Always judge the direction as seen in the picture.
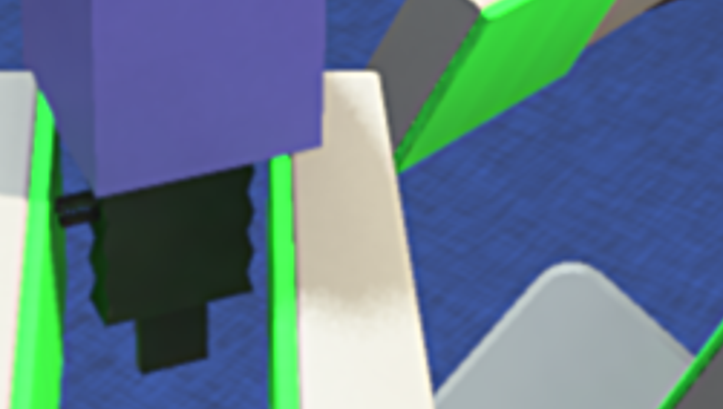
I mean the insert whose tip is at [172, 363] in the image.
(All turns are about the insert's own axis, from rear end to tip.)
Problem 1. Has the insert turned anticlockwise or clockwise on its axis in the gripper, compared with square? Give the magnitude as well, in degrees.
21° anticlockwise
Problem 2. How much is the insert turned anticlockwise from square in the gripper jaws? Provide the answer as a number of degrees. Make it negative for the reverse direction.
21
